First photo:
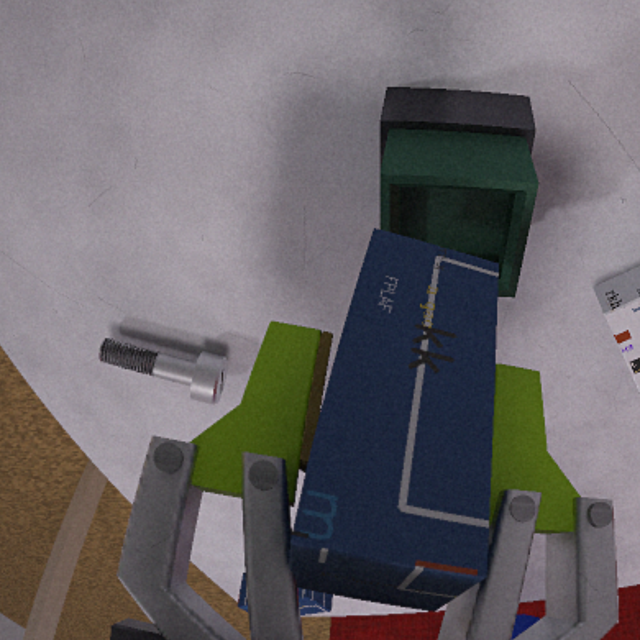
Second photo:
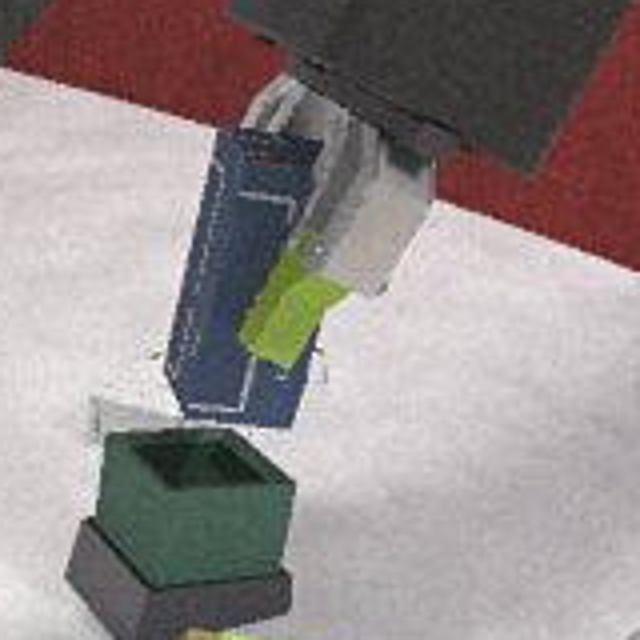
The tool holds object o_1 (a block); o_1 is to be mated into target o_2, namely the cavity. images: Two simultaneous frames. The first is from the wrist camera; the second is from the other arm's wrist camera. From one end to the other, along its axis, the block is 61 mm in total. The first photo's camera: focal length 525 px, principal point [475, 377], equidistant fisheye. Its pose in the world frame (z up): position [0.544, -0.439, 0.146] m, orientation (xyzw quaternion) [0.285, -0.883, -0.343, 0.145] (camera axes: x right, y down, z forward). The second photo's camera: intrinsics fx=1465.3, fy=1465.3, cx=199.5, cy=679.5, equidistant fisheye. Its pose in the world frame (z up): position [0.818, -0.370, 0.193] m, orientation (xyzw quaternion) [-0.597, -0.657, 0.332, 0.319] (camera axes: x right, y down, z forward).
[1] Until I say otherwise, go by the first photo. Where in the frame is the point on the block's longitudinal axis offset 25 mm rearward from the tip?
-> [403, 385]

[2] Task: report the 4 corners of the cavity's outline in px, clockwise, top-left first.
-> [399, 191], [516, 197], [501, 284], [398, 280]

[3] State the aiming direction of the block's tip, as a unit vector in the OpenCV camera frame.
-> [0.05, -0.79, 0.61]

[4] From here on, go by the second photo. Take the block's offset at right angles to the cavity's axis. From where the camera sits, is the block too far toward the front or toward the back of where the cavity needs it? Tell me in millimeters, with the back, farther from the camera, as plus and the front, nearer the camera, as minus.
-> -6 mm

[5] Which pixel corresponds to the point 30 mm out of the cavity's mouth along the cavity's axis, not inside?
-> [219, 338]

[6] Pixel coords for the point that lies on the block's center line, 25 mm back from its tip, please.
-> [250, 300]

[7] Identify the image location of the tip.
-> [225, 400]

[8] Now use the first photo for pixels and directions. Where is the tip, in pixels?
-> [420, 288]

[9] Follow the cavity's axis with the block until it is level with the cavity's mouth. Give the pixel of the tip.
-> [422, 239]

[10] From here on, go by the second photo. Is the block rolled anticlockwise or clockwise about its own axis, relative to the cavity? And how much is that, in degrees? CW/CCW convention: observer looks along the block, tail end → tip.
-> 13.3° clockwise

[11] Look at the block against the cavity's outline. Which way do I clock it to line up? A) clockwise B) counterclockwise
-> B

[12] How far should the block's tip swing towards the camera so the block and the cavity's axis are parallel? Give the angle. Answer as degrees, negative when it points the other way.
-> 3.8

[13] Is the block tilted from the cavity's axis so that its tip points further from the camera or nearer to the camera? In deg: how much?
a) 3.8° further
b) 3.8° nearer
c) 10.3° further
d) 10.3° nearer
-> a

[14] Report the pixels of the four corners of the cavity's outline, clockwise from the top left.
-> [128, 438], [222, 432], [273, 476], [175, 483]

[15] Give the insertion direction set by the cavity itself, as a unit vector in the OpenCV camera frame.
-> [-0.15, 0.84, 0.52]

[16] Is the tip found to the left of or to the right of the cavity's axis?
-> right

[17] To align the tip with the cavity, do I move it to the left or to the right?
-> left

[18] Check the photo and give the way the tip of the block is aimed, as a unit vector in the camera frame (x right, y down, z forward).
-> [-0.21, 0.79, 0.57]

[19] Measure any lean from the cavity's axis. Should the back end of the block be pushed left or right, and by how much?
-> Left, 4.3°

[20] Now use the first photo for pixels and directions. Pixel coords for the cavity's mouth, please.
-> [453, 240]

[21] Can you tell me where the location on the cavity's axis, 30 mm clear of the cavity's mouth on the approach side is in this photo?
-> [456, 333]

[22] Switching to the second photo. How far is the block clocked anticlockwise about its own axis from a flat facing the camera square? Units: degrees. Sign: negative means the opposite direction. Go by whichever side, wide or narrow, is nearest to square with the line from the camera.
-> 19.8

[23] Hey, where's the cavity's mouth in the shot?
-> [200, 456]

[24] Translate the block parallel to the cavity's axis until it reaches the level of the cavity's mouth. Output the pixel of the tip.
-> [214, 469]
